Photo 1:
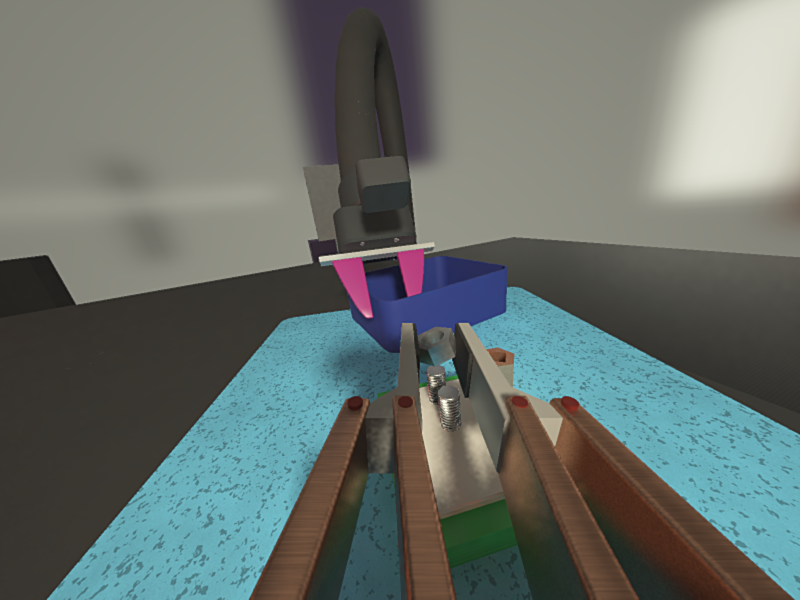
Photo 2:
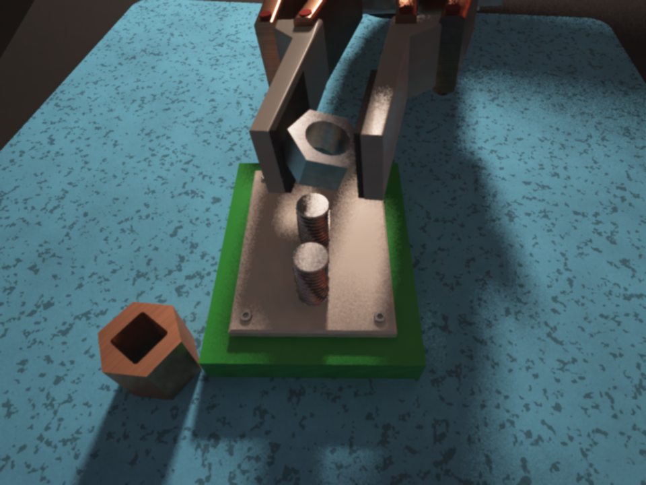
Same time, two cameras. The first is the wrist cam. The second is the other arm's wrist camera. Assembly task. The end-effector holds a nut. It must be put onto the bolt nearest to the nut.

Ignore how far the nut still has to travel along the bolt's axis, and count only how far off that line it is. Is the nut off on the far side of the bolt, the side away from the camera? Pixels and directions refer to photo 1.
Yes
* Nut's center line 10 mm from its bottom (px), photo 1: x=432, y=337
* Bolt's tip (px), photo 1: x=448, y=392
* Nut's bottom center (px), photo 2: x=318, y=163
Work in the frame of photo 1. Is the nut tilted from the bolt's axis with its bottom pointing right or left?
Right
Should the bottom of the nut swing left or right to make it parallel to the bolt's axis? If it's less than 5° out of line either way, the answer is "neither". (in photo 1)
Left
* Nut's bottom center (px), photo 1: x=438, y=353
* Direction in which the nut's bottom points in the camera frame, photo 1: [0.38, 0.88, 0.29]
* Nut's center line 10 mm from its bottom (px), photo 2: x=327, y=138
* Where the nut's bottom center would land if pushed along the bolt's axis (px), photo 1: x=441, y=388
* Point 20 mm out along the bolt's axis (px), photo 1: x=446, y=360
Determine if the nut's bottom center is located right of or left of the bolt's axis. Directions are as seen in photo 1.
Left
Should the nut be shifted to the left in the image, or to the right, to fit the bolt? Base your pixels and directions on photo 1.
It should be shifted to the right.
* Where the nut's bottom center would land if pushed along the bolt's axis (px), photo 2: x=320, y=213
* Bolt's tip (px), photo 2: x=312, y=204
